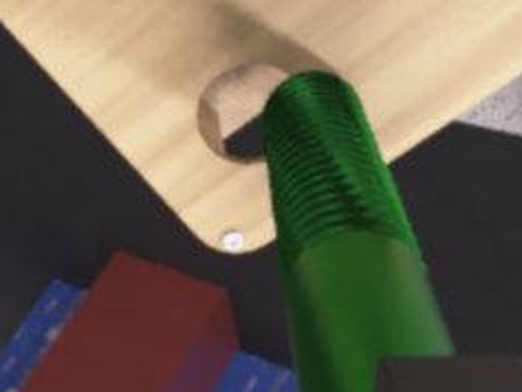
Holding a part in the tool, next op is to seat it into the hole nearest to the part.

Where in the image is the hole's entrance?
(250, 115)
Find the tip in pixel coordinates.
(311, 116)
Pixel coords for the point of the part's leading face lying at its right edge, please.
(357, 103)
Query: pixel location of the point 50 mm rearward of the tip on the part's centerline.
(345, 253)
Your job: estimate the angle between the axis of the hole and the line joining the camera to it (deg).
23°
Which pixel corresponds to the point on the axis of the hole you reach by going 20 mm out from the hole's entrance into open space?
(259, 159)
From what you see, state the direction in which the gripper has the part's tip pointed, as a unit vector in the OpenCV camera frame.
[0.06, -0.51, 0.86]
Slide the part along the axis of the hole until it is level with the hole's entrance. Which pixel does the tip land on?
(309, 111)
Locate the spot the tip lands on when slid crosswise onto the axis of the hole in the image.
(251, 120)
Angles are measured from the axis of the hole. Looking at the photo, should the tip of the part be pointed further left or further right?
It should be pointed further left.
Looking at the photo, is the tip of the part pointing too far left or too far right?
It's pointing too far right.
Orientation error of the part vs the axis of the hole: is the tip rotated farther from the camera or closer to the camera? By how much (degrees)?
0°
